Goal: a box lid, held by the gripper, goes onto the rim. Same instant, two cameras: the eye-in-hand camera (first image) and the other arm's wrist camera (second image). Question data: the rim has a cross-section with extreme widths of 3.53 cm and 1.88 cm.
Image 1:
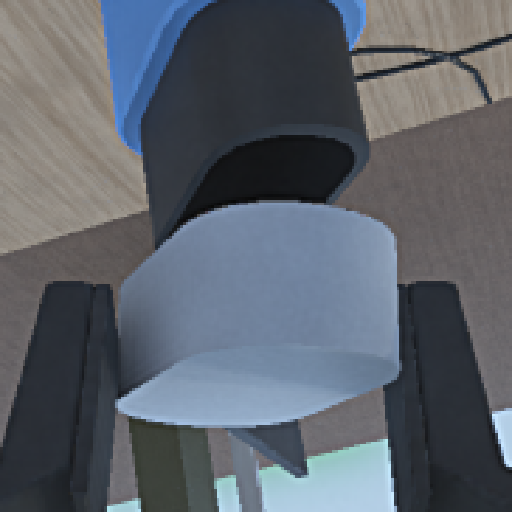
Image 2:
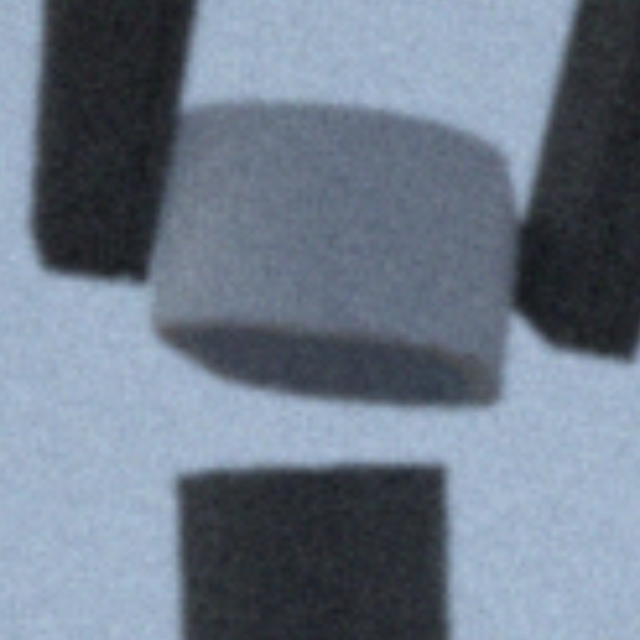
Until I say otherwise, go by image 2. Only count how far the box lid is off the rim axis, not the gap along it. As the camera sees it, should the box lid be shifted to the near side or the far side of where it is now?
the near side

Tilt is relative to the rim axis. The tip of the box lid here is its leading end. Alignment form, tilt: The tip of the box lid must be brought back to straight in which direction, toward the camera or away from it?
The tip must be brought back 5° away from the camera.

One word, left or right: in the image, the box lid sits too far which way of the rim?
right

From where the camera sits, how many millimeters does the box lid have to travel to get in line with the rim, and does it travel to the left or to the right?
1.5 mm, to the left

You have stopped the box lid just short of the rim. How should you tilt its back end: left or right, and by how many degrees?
Left, 7°
